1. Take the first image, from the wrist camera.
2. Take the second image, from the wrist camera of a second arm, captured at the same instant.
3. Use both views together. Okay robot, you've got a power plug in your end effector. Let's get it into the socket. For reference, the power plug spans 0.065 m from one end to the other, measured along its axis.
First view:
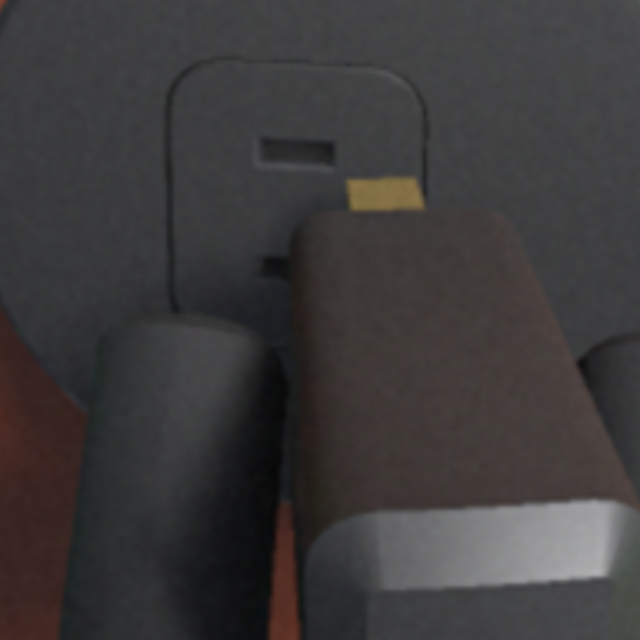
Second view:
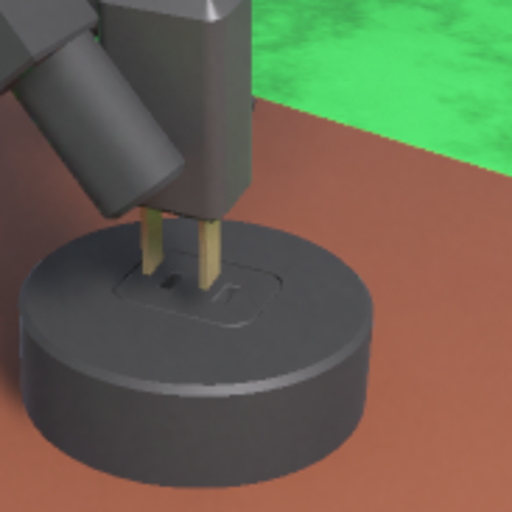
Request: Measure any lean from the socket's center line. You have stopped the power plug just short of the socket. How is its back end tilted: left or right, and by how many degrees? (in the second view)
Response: Left, 2°
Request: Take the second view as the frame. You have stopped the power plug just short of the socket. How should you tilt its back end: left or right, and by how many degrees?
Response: Right, 2°
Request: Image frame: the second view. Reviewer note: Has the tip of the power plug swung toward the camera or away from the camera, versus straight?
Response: The tip has swung 7° away from the camera.
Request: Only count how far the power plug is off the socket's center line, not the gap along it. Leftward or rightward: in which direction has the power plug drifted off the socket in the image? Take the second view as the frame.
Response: Leftward
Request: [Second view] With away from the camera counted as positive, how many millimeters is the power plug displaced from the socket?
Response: -7.9 mm
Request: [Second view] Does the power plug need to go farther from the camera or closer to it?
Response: Farther from the camera, by 7.9 mm.
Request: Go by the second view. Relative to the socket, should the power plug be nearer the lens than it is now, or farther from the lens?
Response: Farther
